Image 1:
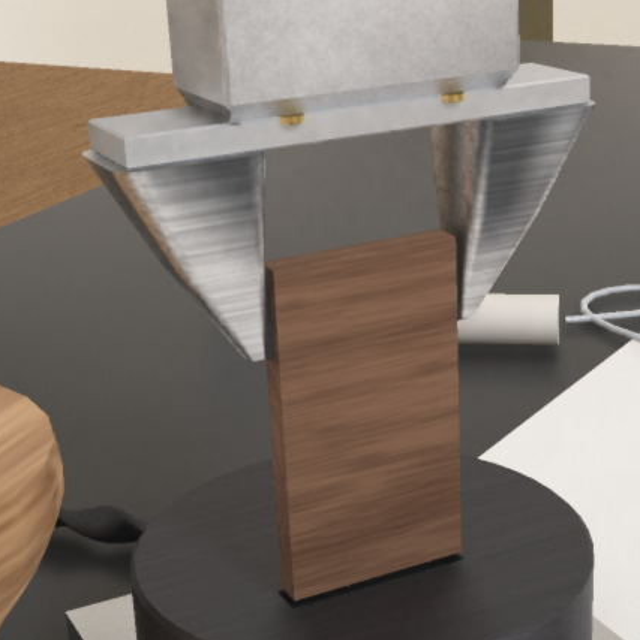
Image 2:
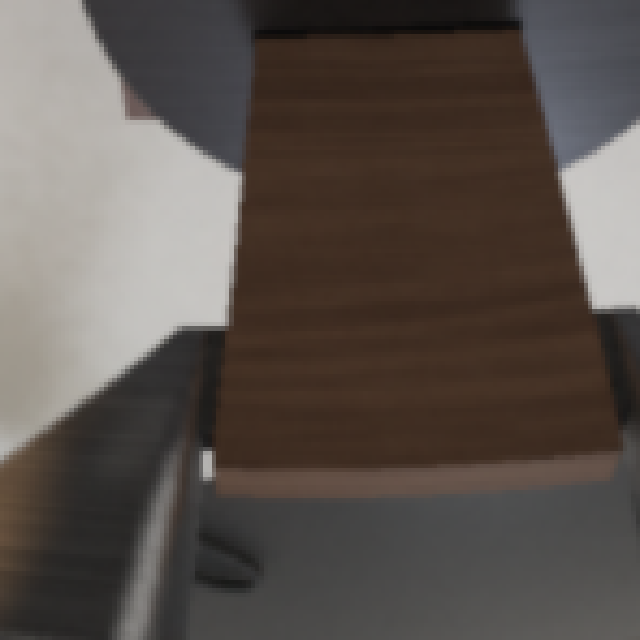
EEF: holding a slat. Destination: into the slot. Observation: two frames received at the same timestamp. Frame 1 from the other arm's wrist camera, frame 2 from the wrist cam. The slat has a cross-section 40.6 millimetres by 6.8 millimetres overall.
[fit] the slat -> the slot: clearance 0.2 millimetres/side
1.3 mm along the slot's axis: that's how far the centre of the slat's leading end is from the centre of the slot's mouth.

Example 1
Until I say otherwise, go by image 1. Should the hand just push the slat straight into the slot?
Yes. It's lined up and straight, so slide it straight in.

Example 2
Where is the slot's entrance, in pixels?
(372, 574)

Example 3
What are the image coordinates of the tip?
(372, 569)

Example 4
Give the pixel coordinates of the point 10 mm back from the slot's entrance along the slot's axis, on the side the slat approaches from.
(371, 534)

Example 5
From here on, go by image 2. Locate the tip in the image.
(389, 52)

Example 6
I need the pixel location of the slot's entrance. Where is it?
(387, 46)

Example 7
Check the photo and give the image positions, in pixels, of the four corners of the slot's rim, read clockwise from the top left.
(254, 31), (519, 22), (516, 58), (256, 68)

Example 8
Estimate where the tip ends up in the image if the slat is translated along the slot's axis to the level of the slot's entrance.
(388, 47)

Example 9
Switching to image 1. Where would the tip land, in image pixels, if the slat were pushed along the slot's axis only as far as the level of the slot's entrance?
(373, 574)

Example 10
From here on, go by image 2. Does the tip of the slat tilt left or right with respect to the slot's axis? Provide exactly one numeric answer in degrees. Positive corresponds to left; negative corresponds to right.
-1

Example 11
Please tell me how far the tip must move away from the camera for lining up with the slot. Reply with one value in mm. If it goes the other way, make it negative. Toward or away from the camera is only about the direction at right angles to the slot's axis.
-0.1
